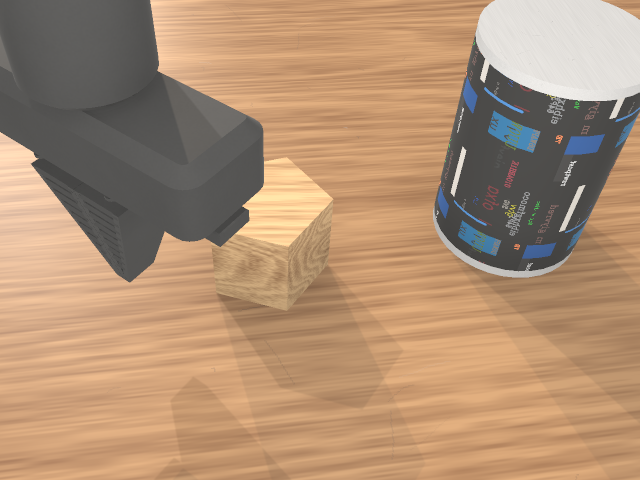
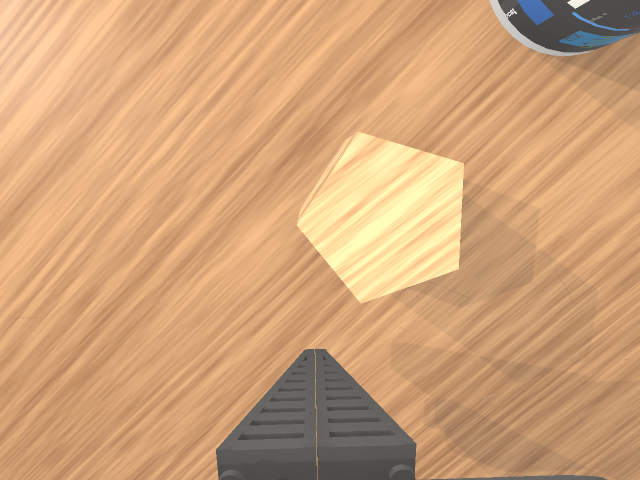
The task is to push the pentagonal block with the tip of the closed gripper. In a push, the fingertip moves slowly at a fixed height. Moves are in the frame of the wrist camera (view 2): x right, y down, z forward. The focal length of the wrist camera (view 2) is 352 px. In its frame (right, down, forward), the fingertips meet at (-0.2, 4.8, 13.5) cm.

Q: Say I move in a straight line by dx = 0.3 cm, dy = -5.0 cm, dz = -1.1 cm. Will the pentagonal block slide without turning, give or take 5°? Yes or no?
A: No

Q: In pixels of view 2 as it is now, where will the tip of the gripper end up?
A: (323, 234)

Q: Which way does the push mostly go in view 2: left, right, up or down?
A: up

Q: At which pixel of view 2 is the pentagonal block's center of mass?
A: (375, 211)

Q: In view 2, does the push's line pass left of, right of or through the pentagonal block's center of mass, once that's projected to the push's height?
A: Left of it
